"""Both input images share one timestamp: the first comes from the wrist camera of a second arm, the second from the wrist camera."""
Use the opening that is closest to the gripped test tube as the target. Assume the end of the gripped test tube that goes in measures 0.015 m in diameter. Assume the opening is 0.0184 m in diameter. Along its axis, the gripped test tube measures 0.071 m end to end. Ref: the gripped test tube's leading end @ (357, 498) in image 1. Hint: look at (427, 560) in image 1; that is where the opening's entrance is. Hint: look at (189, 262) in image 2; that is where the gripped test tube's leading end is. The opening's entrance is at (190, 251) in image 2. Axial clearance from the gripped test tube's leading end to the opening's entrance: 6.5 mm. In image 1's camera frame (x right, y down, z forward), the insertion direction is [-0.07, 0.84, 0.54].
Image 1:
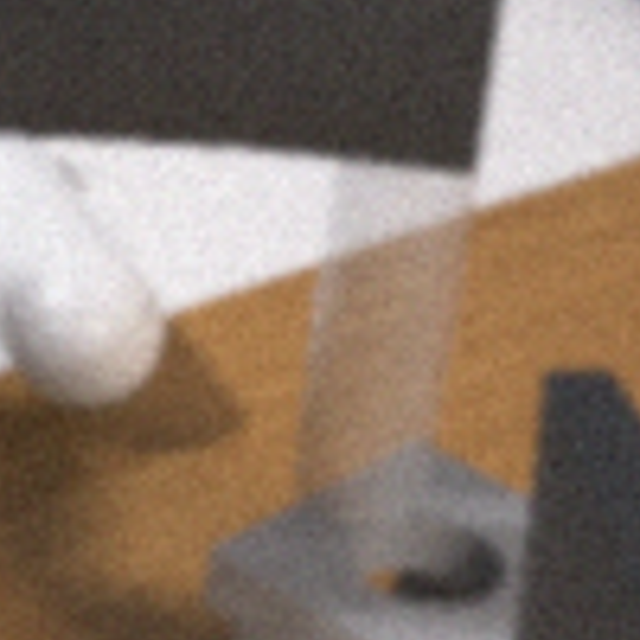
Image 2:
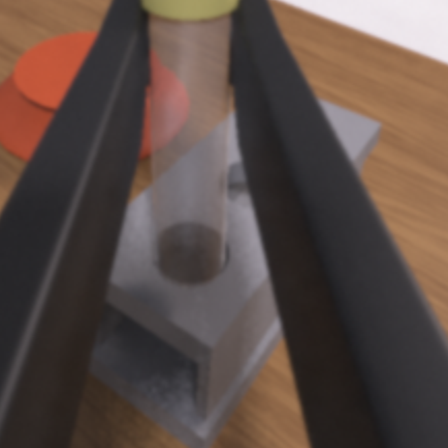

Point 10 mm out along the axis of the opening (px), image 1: (440, 485)
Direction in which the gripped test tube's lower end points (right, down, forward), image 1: [-0.07, 0.86, 0.51]
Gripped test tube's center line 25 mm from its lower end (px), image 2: (189, 173)
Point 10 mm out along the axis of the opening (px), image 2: (192, 219)
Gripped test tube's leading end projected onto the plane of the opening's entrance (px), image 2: (188, 283)
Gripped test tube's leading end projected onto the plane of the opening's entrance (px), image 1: (349, 546)
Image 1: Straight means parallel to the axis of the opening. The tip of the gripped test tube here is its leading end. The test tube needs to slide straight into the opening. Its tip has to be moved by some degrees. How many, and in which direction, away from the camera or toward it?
2 degrees, away from the camera.
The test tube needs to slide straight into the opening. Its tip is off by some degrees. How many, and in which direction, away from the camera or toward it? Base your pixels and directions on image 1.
2 degrees, toward the camera.
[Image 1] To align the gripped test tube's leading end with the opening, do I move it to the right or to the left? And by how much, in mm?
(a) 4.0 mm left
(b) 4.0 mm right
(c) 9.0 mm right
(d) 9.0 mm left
c
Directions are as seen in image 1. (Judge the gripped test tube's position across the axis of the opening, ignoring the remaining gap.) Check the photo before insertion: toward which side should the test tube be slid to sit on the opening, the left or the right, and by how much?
The right, 9.0 mm
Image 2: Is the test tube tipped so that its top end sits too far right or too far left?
left
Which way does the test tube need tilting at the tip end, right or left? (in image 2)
Left
